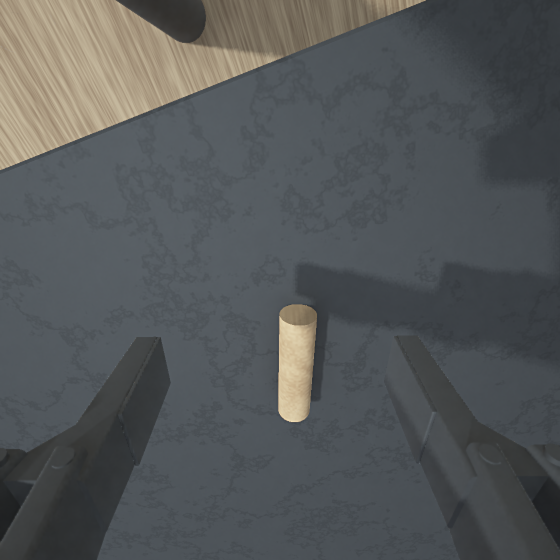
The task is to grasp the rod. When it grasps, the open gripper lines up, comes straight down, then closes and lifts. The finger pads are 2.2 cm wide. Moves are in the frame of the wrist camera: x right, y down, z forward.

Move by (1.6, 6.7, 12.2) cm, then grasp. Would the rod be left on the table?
Yes
